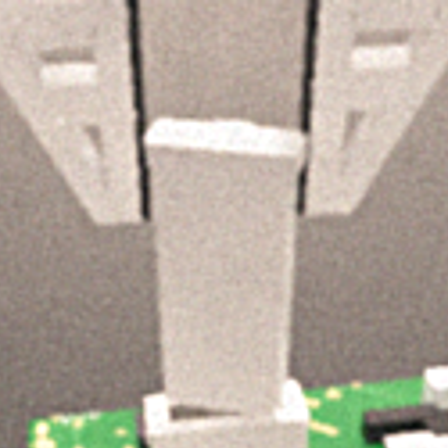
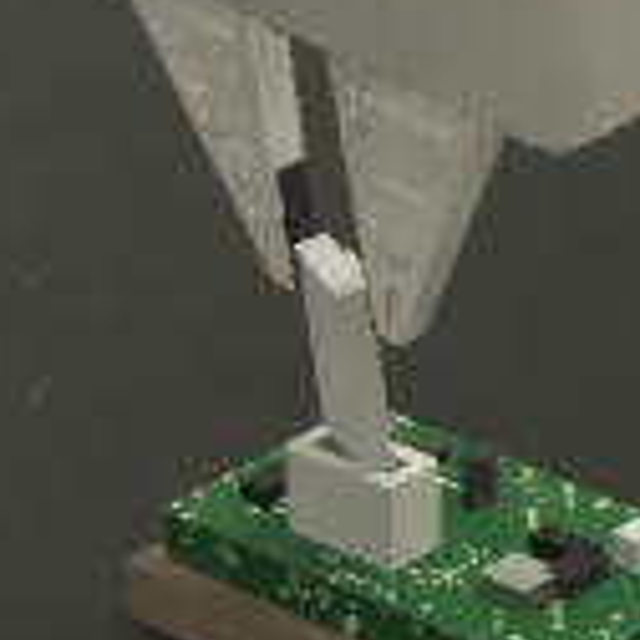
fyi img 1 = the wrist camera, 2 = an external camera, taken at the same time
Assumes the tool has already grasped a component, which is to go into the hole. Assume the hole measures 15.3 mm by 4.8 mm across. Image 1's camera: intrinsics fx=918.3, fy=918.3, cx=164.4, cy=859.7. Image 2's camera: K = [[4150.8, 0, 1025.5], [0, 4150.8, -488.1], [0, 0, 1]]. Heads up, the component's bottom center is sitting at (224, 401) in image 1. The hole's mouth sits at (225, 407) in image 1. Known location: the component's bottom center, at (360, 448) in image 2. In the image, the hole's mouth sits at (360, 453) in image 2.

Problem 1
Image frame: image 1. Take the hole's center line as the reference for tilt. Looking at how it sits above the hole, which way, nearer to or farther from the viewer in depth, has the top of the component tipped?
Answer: Toward the viewer
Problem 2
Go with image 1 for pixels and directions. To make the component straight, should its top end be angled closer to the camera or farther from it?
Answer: It should be angled farther from the camera.
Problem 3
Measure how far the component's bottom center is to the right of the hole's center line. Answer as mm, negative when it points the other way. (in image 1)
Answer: 0.0
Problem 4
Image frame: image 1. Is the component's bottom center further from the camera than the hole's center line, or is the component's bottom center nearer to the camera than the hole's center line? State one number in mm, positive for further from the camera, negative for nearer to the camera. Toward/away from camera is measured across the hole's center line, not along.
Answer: 0.0
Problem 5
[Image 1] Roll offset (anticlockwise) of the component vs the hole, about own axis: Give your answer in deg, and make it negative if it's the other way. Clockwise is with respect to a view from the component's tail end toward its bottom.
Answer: -23.4
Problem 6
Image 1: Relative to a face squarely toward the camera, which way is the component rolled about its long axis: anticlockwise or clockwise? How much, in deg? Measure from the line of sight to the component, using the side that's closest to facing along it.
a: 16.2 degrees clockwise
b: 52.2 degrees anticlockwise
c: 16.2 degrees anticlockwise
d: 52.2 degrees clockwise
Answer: a
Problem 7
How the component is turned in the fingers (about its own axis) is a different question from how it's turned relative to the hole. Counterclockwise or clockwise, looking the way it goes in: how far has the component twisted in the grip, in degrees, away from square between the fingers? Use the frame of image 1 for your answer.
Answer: clockwise, 16.4 degrees
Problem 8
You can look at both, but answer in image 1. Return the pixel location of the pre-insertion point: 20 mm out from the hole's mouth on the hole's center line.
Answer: (222, 234)
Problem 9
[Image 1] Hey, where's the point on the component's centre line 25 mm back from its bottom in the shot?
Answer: (225, 186)
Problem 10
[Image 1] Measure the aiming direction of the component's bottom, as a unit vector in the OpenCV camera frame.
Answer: [0.06, 0.50, 0.87]
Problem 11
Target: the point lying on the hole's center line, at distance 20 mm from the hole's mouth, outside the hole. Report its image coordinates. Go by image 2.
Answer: (355, 322)
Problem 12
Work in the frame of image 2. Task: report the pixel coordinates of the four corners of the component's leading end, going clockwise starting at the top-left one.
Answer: (325, 428), (355, 417), (396, 467), (365, 479)
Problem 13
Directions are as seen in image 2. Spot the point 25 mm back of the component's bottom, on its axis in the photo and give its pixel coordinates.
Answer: (336, 293)
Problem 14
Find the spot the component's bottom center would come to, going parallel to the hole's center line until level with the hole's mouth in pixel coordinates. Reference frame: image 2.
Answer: (360, 453)
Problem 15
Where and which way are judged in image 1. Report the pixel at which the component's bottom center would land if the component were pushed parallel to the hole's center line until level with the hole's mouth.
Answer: (225, 407)
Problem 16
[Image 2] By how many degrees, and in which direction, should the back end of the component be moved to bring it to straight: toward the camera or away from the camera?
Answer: 5.4°, away from the camera
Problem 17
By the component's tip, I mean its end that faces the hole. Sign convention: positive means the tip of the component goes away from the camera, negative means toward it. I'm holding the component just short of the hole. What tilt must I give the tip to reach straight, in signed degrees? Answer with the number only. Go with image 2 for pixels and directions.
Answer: -5.4
